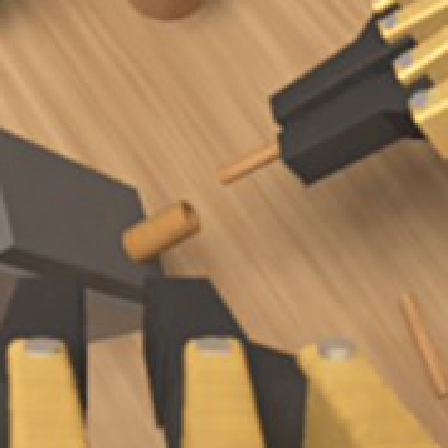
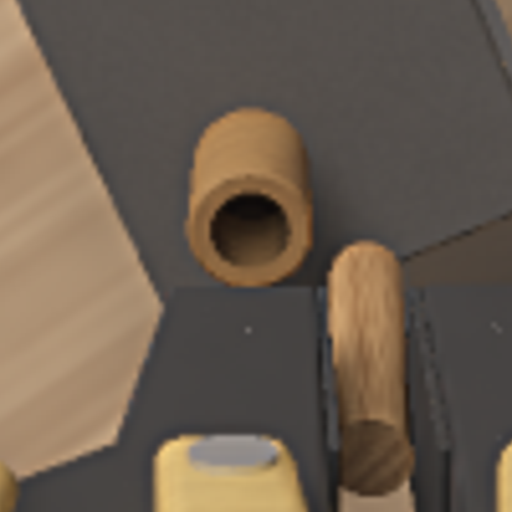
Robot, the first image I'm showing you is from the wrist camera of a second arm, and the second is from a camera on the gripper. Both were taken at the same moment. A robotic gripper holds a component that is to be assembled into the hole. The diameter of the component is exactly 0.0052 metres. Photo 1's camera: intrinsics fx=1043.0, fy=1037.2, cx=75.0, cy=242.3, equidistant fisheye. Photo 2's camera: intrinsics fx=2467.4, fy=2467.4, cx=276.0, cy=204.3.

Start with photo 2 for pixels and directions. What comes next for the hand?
Shift the component 8.6 mm left and 0.8 mm toward the camera. Then slide it straight in.
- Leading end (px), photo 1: (221, 176)
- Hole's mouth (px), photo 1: (191, 215)
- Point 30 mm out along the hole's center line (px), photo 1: (287, 162)
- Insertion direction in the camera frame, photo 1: [-0.76, 0.44, 0.47]
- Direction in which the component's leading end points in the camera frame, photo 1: [-0.79, 0.40, 0.47]
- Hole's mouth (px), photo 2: (250, 230)
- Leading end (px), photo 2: (366, 276)
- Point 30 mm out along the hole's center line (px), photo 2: (247, 363)
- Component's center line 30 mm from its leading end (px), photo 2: (371, 441)
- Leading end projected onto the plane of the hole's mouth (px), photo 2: (361, 235)
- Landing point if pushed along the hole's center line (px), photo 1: (190, 194)
